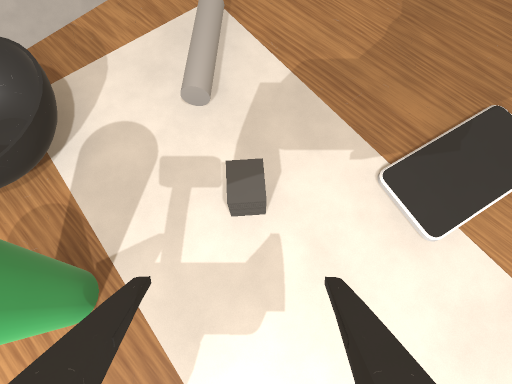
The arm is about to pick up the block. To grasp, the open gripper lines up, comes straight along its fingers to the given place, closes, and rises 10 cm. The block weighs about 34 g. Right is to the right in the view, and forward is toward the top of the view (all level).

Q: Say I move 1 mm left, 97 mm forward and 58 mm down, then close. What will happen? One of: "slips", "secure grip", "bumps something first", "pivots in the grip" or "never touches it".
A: never touches it

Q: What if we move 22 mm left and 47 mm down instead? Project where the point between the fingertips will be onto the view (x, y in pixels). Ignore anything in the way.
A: (206, 285)

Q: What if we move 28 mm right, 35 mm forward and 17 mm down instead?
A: (291, 217)

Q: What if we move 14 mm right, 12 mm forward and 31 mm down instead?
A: (265, 262)

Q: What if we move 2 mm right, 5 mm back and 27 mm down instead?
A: (244, 292)

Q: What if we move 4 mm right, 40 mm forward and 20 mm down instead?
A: (248, 211)

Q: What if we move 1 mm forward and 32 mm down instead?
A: (241, 282)

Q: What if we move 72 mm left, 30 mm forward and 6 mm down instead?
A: (101, 221)

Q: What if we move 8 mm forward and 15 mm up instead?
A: (235, 258)
